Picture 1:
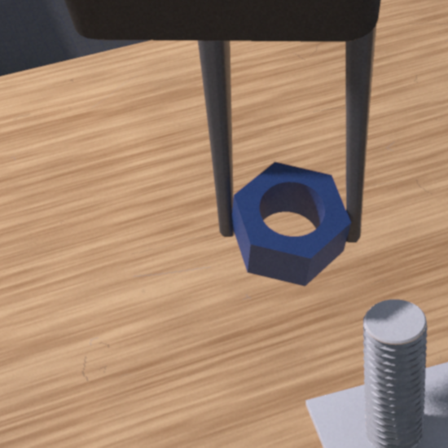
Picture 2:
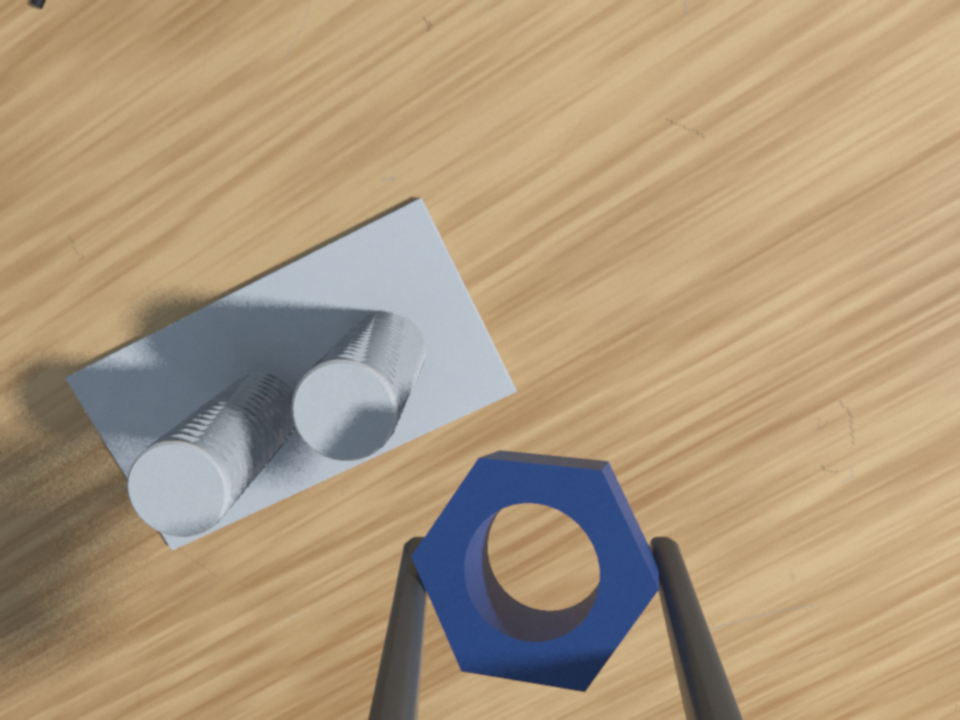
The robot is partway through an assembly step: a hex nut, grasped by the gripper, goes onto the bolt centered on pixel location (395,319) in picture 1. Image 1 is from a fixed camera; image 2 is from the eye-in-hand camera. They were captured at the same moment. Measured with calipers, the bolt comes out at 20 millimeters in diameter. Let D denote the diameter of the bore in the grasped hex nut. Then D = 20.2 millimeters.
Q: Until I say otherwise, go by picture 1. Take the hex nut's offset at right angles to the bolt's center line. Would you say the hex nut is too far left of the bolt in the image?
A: Yes
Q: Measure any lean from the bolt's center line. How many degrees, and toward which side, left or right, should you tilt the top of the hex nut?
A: 8 degrees, left
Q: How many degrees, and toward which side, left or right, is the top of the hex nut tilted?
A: 8 degrees, right
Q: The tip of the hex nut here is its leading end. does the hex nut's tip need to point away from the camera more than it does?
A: no
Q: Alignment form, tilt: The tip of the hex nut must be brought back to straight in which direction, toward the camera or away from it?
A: The tip must be brought back 17° toward the camera.
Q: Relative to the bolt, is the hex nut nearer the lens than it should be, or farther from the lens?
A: Farther
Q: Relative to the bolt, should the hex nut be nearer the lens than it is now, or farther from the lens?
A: Nearer
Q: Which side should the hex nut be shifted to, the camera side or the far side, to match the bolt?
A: The camera side, 25 mm.
